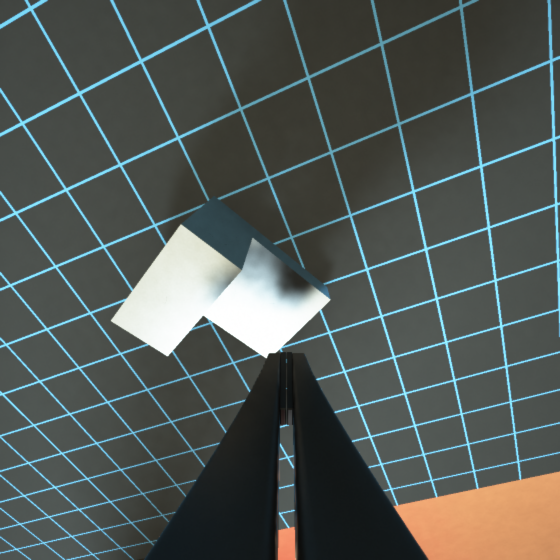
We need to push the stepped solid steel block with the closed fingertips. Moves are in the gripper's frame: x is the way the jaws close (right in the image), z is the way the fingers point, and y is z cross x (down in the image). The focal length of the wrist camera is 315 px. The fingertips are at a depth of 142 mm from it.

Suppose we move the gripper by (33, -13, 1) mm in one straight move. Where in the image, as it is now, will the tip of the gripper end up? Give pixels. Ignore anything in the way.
(362, 335)

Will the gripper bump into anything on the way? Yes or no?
No
